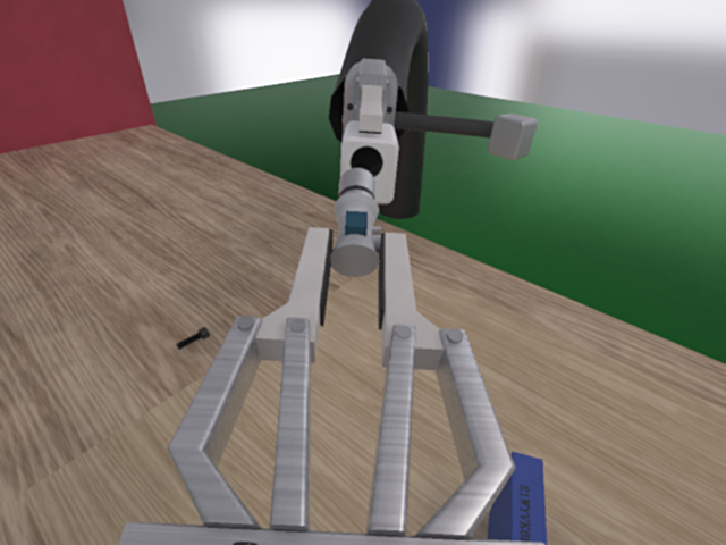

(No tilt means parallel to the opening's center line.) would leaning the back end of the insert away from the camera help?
no
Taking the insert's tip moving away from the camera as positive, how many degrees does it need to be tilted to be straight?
21°
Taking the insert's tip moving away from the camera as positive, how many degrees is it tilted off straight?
-21°
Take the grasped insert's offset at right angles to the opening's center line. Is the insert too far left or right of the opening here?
left
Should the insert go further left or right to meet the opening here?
right
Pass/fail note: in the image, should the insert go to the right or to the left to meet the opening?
To the right
